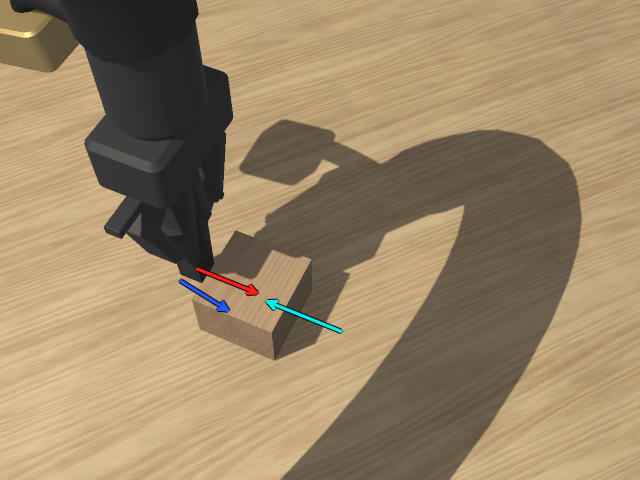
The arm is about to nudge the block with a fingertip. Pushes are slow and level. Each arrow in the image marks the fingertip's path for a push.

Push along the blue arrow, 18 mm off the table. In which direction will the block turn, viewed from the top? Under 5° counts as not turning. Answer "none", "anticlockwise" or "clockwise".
anticlockwise
